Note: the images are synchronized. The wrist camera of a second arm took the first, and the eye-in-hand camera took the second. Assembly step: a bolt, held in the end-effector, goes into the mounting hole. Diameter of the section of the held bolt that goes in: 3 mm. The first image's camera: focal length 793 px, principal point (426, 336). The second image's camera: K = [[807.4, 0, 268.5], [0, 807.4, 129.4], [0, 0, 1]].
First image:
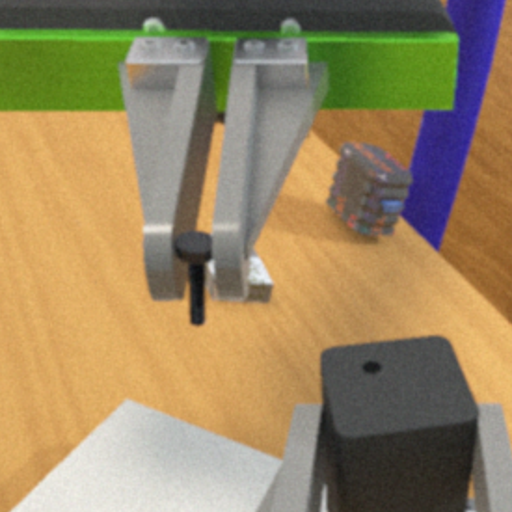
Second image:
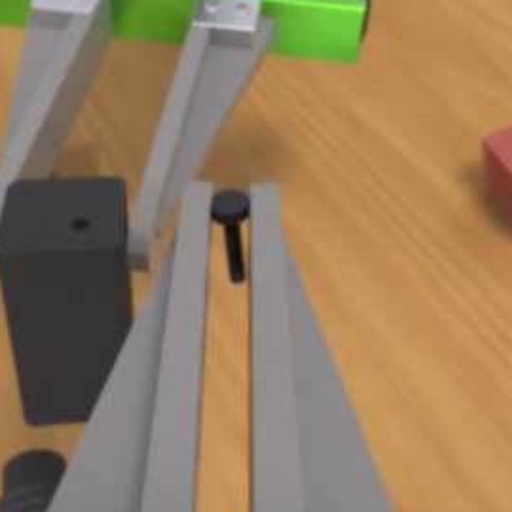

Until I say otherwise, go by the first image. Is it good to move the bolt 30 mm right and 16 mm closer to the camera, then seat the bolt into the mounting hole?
No. Tilt the bolt's tail end 6° left, pivoting on its tip. Then make that move, and slide it straight in.
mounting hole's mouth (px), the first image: (371, 367)
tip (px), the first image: (197, 321)
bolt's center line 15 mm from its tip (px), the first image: (196, 253)
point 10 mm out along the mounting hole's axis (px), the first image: (372, 322)
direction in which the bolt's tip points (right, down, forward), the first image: [-0.16, 0.78, 0.61]
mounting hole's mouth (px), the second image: (80, 224)
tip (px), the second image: (237, 278)
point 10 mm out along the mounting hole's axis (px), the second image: (75, 183)
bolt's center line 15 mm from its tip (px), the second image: (230, 213)
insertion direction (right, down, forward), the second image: [-0.05, 0.85, 0.53]
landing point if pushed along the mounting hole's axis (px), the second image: (237, 279)
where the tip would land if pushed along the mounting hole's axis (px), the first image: (197, 323)

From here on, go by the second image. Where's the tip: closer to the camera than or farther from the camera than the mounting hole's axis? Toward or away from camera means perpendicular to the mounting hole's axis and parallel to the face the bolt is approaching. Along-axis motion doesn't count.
closer

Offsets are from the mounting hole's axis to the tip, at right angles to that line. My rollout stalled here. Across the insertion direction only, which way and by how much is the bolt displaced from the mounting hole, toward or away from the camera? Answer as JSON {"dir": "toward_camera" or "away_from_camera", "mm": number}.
{"dir": "toward_camera", "mm": 18}
